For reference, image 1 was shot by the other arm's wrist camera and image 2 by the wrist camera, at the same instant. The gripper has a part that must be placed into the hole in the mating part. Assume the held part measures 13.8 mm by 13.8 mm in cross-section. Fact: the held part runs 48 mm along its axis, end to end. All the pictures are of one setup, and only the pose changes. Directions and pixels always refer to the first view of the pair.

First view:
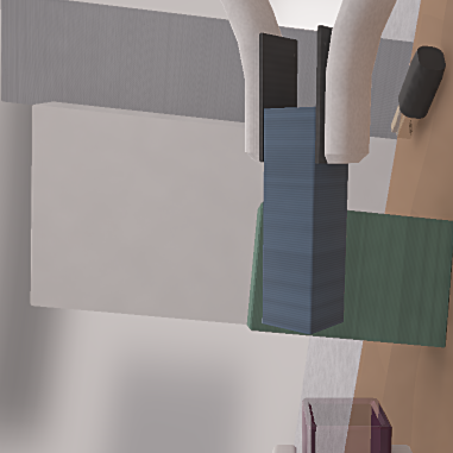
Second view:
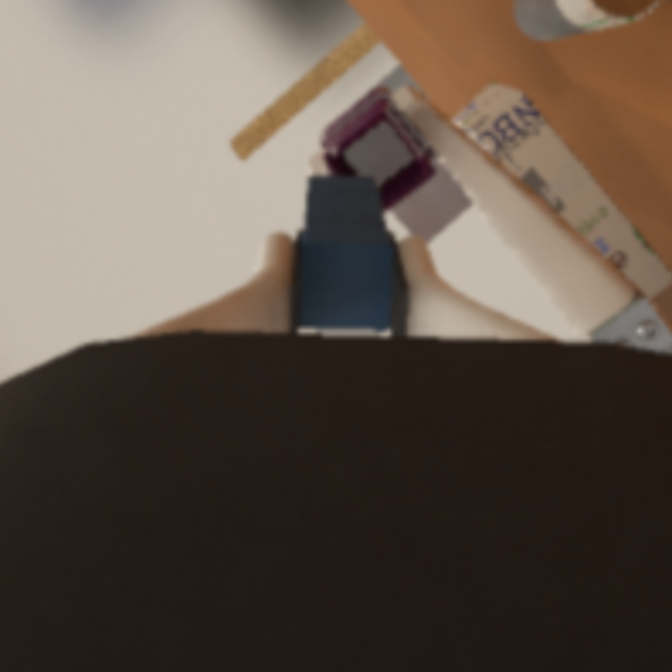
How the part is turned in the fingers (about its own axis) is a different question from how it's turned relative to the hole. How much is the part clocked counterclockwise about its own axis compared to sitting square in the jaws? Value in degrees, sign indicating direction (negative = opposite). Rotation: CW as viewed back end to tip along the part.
0
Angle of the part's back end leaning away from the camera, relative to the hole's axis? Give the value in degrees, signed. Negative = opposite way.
-2
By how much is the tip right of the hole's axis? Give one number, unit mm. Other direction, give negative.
-9.9
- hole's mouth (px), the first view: (344, 411)
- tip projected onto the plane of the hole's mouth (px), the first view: (302, 409)
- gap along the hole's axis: 21.1 mm

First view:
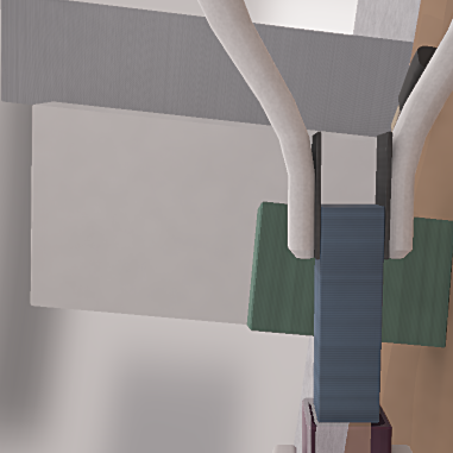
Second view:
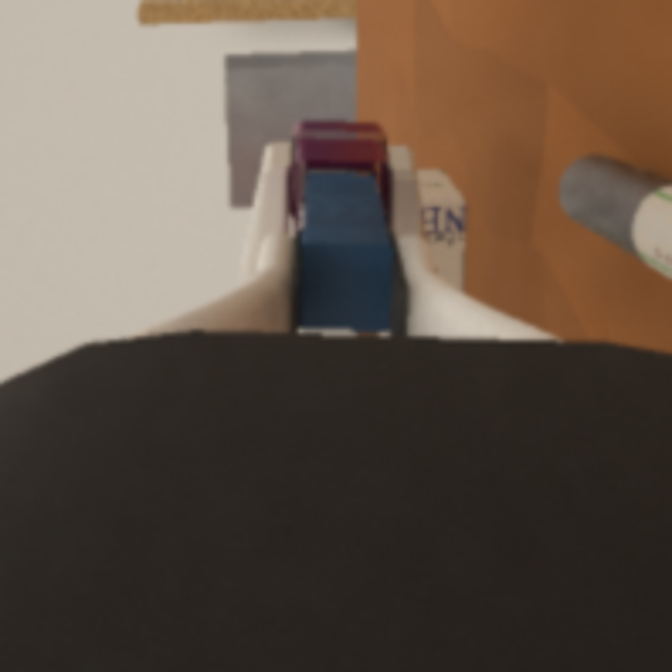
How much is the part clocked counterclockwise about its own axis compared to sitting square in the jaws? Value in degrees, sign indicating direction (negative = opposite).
0
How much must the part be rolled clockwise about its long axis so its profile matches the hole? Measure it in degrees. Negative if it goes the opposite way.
0
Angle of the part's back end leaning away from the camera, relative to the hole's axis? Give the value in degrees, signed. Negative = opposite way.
0
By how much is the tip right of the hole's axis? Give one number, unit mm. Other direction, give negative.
0.0
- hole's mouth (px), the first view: (344, 411)
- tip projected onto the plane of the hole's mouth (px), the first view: (344, 411)
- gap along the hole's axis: 0.2 mm

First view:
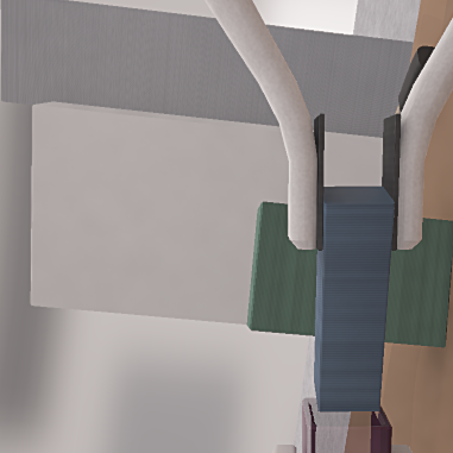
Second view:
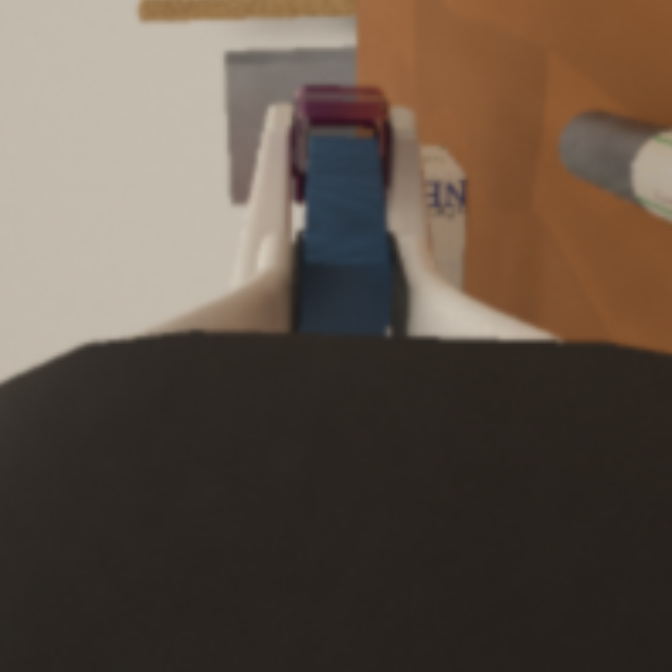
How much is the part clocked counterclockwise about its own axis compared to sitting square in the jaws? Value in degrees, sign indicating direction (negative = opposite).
0
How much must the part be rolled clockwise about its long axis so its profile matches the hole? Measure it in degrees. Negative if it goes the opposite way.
0
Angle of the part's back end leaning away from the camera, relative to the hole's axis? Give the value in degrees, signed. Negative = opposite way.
-13
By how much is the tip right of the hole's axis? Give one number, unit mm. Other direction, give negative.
0.1
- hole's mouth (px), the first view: (344, 411)
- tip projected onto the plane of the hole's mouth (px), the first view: (345, 411)
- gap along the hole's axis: 4.2 mm

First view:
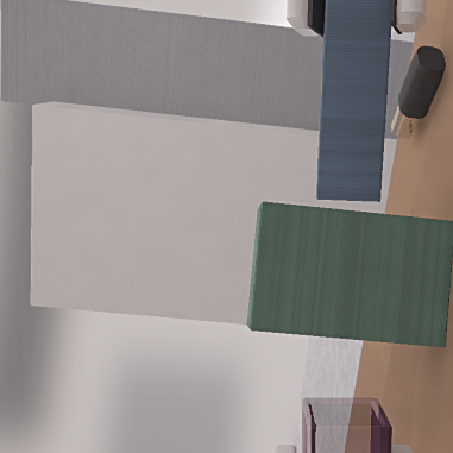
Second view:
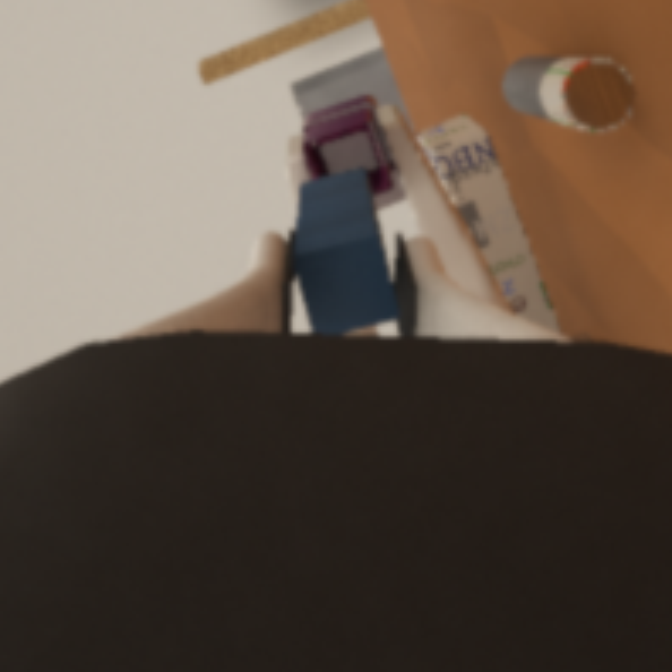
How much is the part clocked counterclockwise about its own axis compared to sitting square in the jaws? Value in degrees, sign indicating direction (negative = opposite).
16
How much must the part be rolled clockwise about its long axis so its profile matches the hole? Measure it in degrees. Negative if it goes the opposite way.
-4
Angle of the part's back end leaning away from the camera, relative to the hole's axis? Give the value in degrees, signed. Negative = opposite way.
0
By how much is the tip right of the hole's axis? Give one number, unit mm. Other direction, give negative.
-0.5
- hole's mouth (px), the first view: (344, 411)
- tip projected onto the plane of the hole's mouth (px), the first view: (342, 407)
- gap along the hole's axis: 49.4 mm

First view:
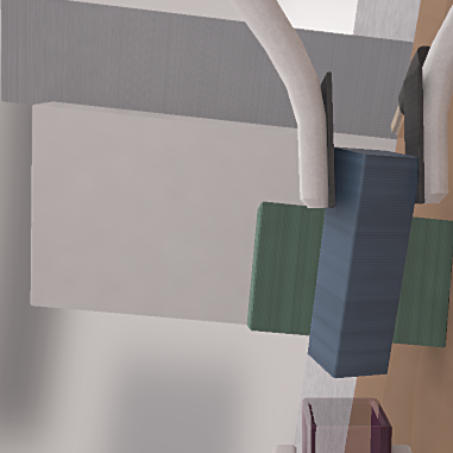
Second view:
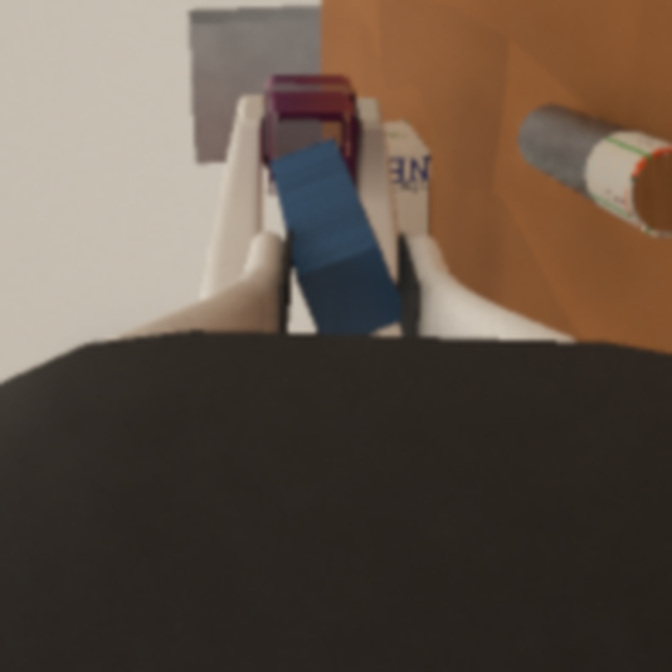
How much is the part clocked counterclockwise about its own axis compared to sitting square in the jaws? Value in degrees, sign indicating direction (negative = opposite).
21
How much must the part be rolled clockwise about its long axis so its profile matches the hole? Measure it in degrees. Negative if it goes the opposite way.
22
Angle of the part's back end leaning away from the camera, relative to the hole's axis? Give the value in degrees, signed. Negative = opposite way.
-6
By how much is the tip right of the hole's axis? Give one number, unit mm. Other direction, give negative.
0.2
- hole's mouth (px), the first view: (344, 411)
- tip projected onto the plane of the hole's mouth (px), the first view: (345, 414)
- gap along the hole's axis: 12.2 mm
